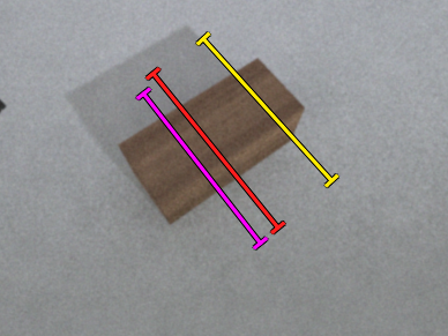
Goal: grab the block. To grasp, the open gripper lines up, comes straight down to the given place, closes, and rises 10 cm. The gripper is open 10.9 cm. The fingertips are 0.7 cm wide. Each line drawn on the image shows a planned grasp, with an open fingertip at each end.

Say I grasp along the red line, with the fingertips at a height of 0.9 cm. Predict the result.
It's held firmly, and lifts cleanly.
